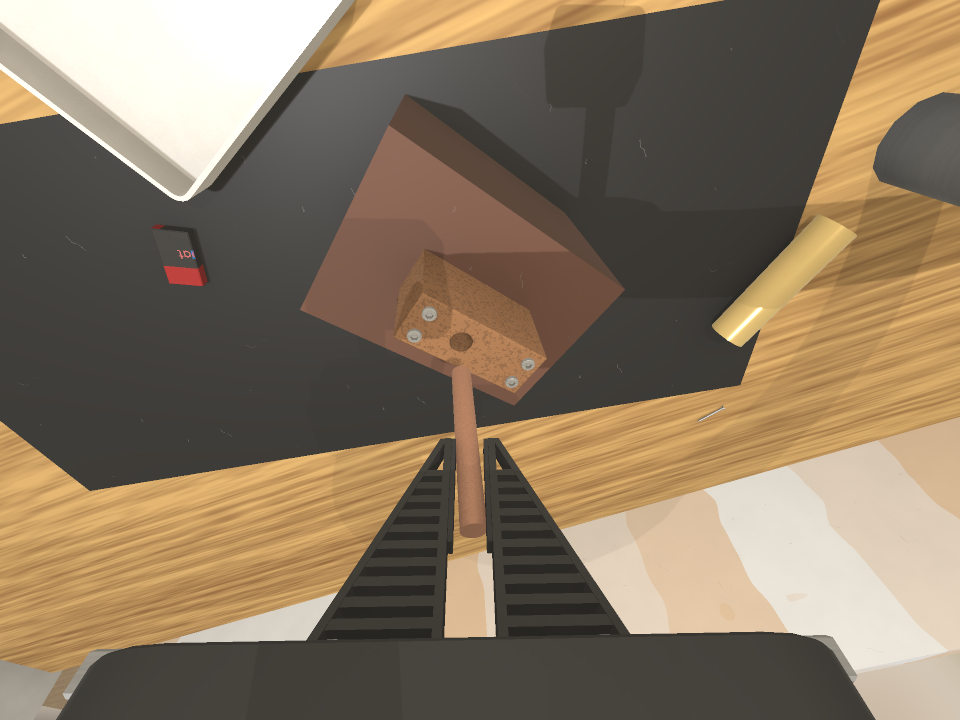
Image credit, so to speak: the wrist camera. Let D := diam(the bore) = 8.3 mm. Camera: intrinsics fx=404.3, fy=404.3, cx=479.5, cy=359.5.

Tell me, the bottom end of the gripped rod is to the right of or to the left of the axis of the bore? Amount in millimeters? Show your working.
Tip at [461, 373], bore at [461, 342]
Gap along the axis ≈ 16.4 mm
Pushed straight in, it lands at [458, 343]
Its miss has a component of 2.8 px left
Scale that way ≈ 2.83 px/mm
Offset = 2.8 / 2.83 = 1.0 mm
=> 1.0 mm left

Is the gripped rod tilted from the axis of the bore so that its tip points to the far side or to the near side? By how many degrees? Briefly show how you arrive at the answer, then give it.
If it were straight, the gripped rod would be seen about 40° from end-on
It's seen about 40° from end-on
Its back end leans 40 - 40 = 0°
=> 0°

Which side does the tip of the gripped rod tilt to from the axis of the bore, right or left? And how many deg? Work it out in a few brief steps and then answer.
Tip at [461, 373]
50 mm back along its center line: [472, 515]
If it were straight, that would be at [473, 514]
The difference has a component of 1.5 px left
At about 4.44 px/mm, that's 1.5 / 4.44 = 0.3 mm
Its back end leans asin(0.3 / 50) = 0° that way
=> 0°

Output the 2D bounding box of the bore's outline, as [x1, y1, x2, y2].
[449, 332, 472, 351]

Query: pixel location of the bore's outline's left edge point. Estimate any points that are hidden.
[449, 343]

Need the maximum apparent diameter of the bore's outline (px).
24

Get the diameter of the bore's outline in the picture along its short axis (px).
19

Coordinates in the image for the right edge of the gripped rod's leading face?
[470, 372]

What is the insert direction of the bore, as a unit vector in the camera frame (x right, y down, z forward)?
[-0.09, -0.61, 0.78]

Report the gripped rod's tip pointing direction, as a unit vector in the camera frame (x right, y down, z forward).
[-0.09, -0.62, 0.78]

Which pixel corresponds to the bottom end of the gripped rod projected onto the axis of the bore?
[464, 371]
